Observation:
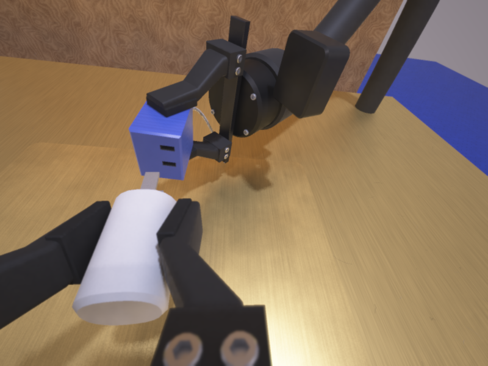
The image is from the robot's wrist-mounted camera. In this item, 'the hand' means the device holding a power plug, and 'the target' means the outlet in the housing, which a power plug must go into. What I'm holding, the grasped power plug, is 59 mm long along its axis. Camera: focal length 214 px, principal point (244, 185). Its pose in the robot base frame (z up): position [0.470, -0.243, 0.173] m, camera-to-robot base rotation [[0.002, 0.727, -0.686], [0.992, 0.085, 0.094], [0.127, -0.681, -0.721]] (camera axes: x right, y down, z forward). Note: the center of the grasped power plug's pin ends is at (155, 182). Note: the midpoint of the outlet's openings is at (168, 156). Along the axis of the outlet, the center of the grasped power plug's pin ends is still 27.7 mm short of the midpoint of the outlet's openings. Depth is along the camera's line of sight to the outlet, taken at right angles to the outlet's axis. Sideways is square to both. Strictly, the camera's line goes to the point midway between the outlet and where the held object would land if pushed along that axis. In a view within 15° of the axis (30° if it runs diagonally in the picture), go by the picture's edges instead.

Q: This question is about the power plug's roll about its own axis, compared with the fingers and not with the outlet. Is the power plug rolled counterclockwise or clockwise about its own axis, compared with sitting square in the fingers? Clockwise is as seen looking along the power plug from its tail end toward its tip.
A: Clockwise
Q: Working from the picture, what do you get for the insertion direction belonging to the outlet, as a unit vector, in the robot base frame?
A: [-1.00, 0.00, 0.02]
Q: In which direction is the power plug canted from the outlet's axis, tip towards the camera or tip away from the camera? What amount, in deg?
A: 6.6 deg away
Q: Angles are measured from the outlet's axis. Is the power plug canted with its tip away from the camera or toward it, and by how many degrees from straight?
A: Tip away from the camera, 6.6°
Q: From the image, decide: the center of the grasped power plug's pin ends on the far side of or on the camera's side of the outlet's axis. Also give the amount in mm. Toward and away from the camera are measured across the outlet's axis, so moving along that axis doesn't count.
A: 6.5 mm to the camera's side
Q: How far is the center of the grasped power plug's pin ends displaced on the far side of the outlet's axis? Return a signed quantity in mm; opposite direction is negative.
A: -6.5
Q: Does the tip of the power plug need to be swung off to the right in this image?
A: Yes.
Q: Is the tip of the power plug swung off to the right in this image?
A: No.
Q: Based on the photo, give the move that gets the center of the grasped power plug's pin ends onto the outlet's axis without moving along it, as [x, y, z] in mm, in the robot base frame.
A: [-0.2, -0.9, -6.6]
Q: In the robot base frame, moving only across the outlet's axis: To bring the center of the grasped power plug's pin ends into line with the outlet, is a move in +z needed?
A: No
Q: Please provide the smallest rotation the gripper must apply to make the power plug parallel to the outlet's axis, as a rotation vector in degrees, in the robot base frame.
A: [0, 4, -7]
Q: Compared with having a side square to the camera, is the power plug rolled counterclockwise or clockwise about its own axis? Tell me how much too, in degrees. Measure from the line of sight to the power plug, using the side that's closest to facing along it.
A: 19.1 deg counterclockwise
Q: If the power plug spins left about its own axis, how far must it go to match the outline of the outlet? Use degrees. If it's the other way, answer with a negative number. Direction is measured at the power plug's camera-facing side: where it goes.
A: -3.5
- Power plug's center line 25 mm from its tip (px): (145, 222)
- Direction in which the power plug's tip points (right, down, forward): [-0.12, -0.69, 0.71]
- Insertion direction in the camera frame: [0.00, -0.74, 0.67]
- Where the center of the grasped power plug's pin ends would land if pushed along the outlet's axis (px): (168, 148)
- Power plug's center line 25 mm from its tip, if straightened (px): (138, 225)
